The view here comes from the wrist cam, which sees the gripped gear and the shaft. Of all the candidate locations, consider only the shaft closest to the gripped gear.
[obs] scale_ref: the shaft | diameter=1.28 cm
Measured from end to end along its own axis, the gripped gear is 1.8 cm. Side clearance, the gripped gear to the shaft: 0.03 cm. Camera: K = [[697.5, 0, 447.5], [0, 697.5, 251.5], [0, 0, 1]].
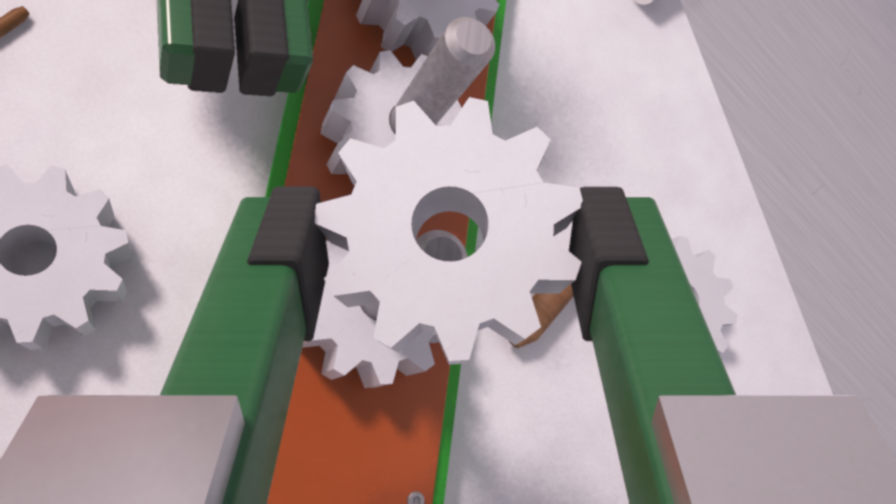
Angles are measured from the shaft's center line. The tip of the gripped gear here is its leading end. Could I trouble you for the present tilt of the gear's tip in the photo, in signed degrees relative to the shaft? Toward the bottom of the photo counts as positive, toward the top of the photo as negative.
-3°
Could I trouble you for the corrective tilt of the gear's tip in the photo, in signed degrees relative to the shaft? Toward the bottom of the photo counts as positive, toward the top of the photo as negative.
+3°
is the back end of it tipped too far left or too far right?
left
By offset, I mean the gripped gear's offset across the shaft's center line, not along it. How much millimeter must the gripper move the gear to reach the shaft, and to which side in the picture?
2.1 mm to the right
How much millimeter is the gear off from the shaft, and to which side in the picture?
2.1 mm to the left
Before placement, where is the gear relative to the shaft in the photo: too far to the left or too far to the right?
It's too far to the left.
